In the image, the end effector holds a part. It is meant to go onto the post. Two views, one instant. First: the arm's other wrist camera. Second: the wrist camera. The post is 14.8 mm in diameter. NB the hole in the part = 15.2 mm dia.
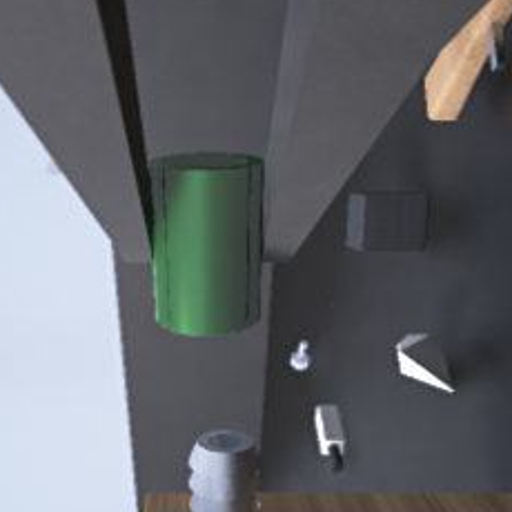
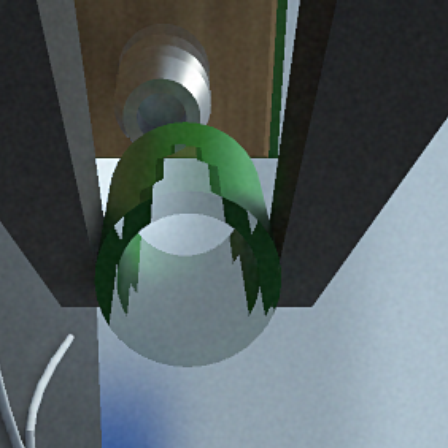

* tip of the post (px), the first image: (225, 441)
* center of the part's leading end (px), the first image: (208, 316)
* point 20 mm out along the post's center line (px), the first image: (226, 345)
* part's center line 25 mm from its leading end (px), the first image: (206, 182)
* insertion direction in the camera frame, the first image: [0.00, 0.95, 0.30]
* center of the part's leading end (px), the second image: (185, 199)
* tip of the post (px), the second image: (161, 117)
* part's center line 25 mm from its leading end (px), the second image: (187, 271)
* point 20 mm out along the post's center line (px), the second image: (158, 176)
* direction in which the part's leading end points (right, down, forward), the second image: [-0.01, -0.54, 0.84]
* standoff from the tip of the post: 25.5 mm
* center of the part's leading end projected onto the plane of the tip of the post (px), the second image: (185, 121)
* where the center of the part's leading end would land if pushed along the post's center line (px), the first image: (208, 439)

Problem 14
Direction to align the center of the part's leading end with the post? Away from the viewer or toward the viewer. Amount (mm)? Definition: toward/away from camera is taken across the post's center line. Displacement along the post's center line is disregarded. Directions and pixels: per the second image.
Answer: toward, 0.5 mm

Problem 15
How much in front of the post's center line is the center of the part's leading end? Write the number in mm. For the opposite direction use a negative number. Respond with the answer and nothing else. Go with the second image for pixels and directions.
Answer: -0.5

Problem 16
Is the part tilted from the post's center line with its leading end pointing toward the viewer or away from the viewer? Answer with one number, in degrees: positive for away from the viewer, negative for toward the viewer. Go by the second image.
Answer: 8.7

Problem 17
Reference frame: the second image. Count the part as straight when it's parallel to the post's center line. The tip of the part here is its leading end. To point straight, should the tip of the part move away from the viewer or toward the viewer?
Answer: toward

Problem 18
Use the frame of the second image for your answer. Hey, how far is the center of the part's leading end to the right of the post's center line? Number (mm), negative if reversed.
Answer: 3.5

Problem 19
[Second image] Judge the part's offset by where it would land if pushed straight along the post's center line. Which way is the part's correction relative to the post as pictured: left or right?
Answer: Left

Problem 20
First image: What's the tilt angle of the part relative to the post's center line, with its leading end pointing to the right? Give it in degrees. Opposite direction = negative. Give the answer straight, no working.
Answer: 0.6
